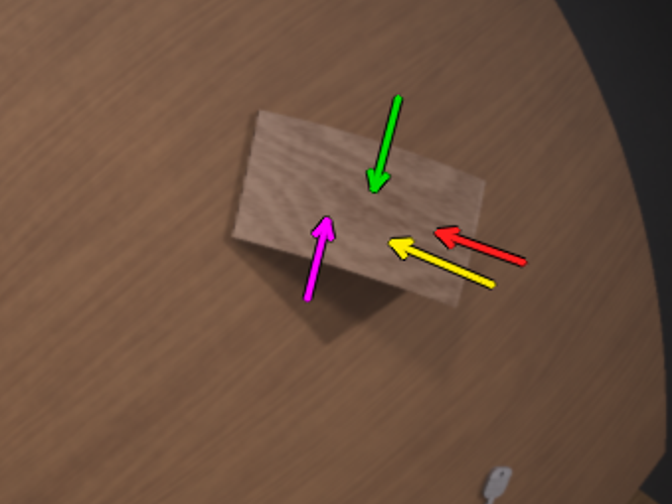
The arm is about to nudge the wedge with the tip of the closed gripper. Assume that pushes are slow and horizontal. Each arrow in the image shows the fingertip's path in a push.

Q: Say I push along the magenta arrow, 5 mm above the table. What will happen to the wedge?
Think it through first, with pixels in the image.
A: The push goes from (307, 298) to (326, 220).
In the image, it goes mostly up.
The center of mass is at (381, 214). Projected to the push's height, it's at (372, 213).
The push's line passes left of the center of mass.
Pushing up, left of the center of mass, turns it clockwise.
Answer: It slides, and turns clockwise by about 25° (seen from above).
